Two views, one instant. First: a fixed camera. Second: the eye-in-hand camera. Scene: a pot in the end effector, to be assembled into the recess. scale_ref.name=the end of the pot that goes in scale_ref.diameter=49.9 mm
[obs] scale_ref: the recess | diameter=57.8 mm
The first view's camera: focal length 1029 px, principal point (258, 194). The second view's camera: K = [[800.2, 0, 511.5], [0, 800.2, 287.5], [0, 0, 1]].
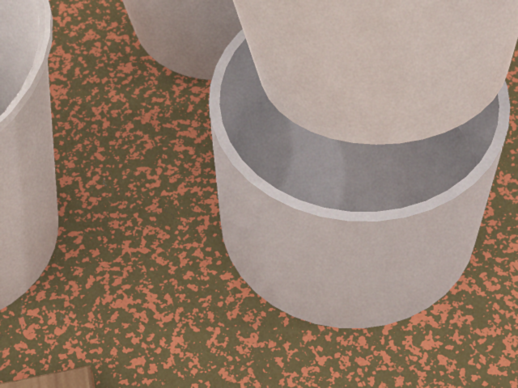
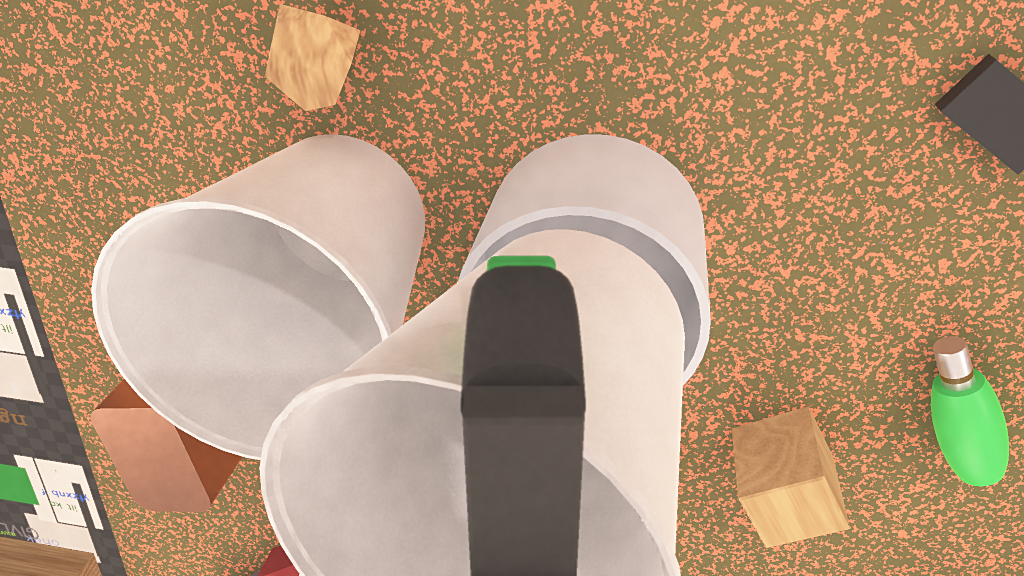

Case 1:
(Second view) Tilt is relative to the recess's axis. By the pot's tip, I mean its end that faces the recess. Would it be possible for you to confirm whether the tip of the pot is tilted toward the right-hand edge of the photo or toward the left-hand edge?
It is tilted toward the right-hand edge.
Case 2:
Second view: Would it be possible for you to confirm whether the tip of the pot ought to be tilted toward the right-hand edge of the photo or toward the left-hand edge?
It ought to be tilted toward the left-hand edge.
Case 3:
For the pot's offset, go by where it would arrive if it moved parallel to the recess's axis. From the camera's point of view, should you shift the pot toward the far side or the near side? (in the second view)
The far side
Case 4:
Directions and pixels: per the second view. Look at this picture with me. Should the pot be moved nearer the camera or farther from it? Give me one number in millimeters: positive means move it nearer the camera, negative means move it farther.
-4.8 mm
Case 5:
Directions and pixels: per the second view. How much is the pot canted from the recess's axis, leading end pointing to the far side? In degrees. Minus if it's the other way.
-1
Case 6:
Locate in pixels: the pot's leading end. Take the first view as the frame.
(382, 58)
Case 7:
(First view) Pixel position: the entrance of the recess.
(358, 95)
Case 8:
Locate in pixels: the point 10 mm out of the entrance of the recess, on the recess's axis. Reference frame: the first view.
(361, 63)
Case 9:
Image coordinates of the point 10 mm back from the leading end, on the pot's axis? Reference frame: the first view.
(380, 18)
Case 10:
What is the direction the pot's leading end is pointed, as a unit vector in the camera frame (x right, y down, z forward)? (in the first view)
[0.11, 0.68, 0.72]
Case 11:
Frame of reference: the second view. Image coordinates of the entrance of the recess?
(578, 322)
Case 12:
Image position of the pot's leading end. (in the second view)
(575, 326)
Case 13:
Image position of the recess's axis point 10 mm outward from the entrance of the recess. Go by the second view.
(574, 346)
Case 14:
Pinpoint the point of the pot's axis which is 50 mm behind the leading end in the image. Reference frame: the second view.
(497, 475)
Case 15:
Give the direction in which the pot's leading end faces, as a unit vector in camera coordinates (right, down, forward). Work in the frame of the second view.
[0.34, -0.50, 0.80]
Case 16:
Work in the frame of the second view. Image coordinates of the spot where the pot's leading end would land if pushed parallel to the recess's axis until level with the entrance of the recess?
(579, 305)
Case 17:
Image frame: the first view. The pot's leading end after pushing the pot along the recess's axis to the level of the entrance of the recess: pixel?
(378, 87)
